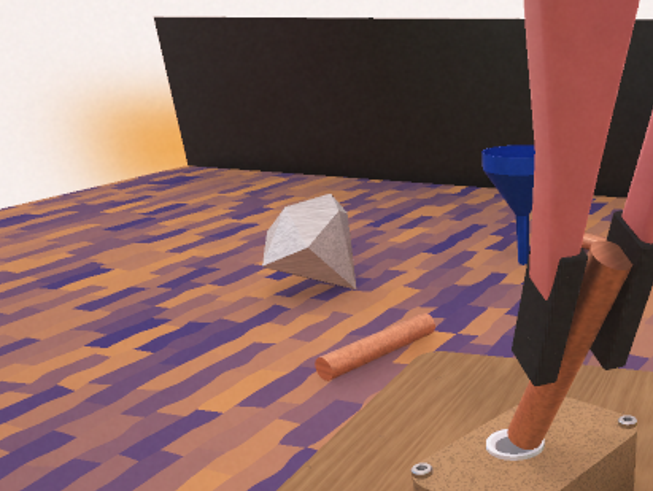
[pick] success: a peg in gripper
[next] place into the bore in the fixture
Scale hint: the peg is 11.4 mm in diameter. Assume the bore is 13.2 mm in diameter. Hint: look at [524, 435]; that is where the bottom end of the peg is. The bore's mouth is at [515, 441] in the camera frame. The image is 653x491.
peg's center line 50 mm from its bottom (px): [582, 315]
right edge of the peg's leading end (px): [542, 439]
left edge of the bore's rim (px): [494, 442]
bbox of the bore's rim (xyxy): [494, 432, 535, 452]
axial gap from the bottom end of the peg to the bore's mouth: 5.0 mm
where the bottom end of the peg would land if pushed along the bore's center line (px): [525, 449]
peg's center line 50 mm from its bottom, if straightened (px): [519, 277]
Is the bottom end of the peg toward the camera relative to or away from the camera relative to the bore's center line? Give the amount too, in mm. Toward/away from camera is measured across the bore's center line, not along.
toward, 5.4 mm
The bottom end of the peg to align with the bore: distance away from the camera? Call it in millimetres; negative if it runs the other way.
5.4
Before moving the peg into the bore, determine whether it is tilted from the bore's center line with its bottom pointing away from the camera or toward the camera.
away
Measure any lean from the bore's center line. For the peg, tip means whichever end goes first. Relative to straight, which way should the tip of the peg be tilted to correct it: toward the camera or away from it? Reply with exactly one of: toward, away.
toward
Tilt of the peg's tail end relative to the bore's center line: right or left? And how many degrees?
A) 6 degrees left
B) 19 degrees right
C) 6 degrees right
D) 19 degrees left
B
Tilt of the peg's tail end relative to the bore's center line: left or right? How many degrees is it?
right, 19 degrees
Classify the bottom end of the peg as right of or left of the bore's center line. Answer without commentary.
right
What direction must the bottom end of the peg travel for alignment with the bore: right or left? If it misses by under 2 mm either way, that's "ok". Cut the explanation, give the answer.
left
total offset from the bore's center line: 6.2 mm
